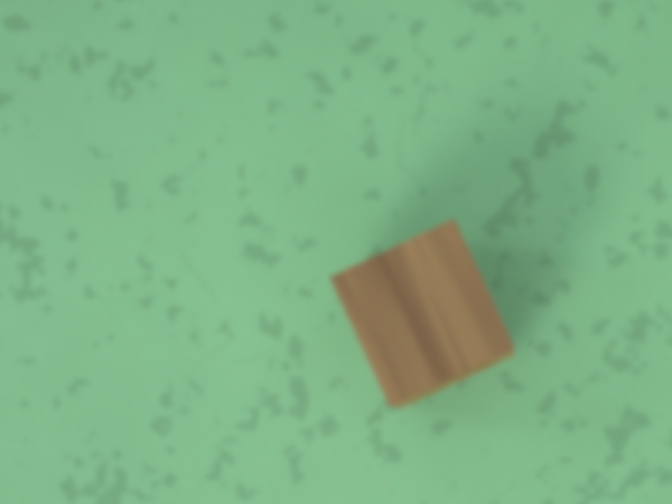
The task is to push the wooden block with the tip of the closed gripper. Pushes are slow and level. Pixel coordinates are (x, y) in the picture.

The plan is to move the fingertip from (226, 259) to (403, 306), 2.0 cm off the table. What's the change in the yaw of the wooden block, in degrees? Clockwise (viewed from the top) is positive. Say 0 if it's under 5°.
8
